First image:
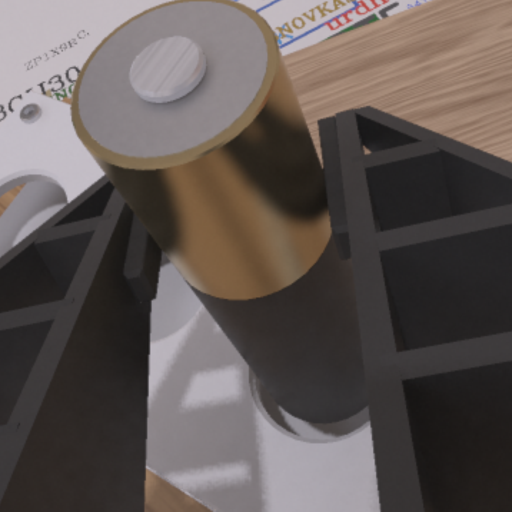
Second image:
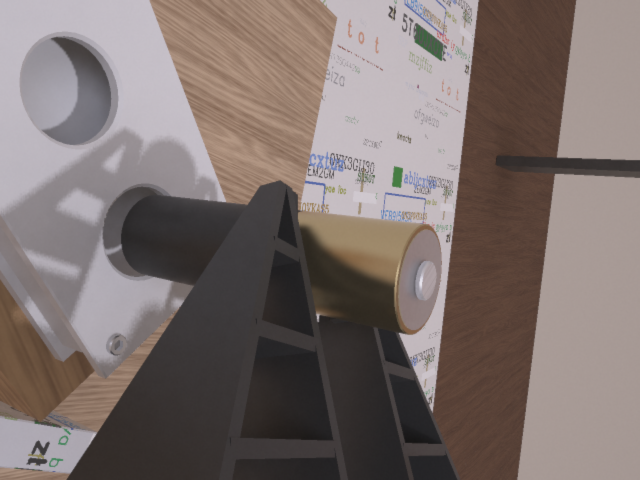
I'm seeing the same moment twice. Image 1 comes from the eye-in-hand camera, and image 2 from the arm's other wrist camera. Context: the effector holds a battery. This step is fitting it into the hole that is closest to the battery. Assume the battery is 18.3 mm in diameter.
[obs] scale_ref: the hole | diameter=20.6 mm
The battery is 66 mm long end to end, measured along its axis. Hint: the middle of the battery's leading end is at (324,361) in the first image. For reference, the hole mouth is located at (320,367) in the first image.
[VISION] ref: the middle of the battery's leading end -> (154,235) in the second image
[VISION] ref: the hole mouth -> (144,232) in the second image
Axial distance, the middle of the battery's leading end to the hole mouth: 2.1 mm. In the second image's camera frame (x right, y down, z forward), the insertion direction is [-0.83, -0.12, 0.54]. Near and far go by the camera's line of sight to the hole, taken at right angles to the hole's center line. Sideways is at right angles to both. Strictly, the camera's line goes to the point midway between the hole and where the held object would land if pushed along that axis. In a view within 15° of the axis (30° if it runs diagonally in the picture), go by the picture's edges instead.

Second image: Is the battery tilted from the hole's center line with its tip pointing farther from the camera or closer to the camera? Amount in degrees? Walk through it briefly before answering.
Tip at (154,235)
50 mm back along its center line: (343,266)
If it were straight, that would be at (343,266)
The difference has a component of 0.3 px closer to the camera
At about 2.84 px/mm, that's 0.3 / 2.84 = 0.1 mm
Its rear end leans asin(0.1 / 50) = 0° that way
Answer: 0 degrees

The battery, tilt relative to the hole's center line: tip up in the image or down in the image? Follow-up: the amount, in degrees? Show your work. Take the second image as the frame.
Tip at (154,235)
50 mm back along its center line: (343,266)
If it were straight, that would be at (343,266)
The difference has a component of 0.2 px down in the image
At about 5.65 px/mm, that's 0.2 / 5.65 = 0.0 mm
Its rear end leans asin(0.0 / 50) = 0° that way
Answer: 0 degrees

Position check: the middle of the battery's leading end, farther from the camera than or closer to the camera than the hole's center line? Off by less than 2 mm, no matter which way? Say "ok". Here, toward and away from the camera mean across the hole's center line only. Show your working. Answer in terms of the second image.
The second image: tip at (154,235), hole at (144,232)
The first image: tip at (324,361), hole at (320,367)
Let g be the gap along the axis, d the offset away from the second image's camera, and s the offset downward in the second image
s ≈ 0.3 mm
In the second image it looks 2.1 mm out along the axis: 0.64 g + 0.77 d = 2.1
In the first image it looks 0.9 mm across the axis (right is positive): 0.99 d - 0.15 s = 0.9
Solving: g = 2.1 mm, d = 1.0 mm
Answer: ok
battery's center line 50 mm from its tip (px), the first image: (223,173)
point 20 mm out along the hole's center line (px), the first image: (290,311)
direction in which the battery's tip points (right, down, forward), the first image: [0.29, 0.55, 0.78]
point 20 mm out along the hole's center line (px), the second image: (208,242)
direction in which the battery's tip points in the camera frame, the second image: [-0.83, -0.12, 0.54]
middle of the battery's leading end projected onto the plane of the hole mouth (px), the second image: (147,234)
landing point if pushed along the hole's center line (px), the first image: (327,366)
